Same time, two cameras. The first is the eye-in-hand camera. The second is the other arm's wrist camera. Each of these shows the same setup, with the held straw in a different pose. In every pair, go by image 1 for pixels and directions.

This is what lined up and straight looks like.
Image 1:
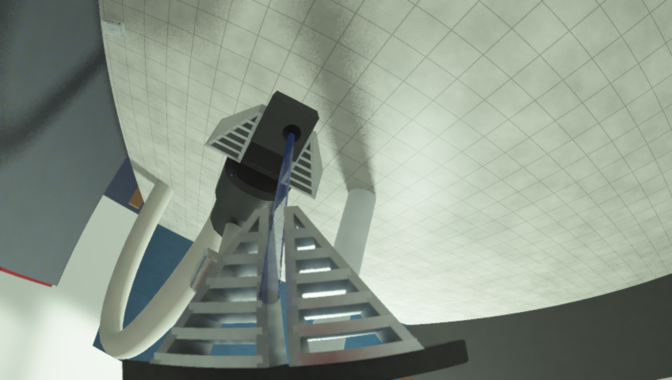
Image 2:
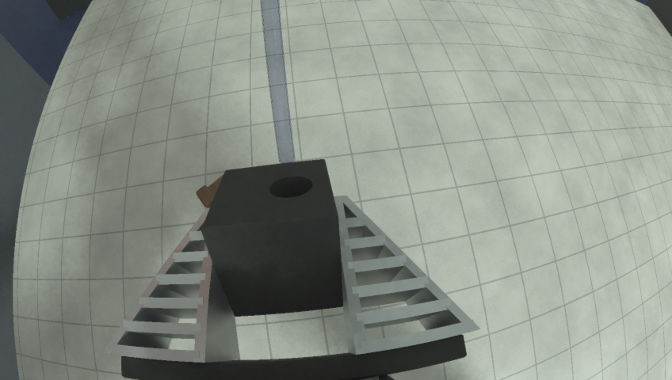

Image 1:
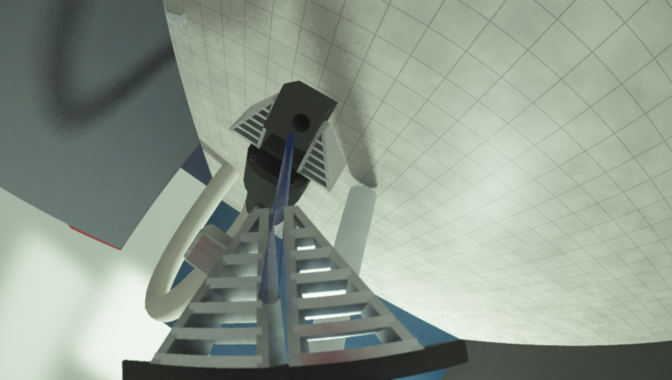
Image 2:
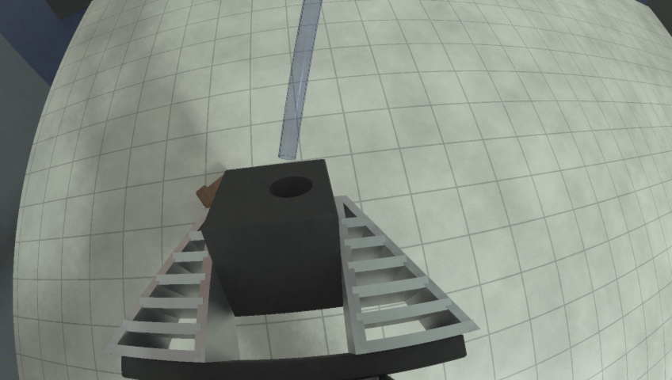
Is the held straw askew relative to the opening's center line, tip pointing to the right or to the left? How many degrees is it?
left, 16.7°

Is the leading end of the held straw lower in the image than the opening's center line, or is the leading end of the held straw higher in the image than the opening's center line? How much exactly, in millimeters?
lower, 6.1 mm
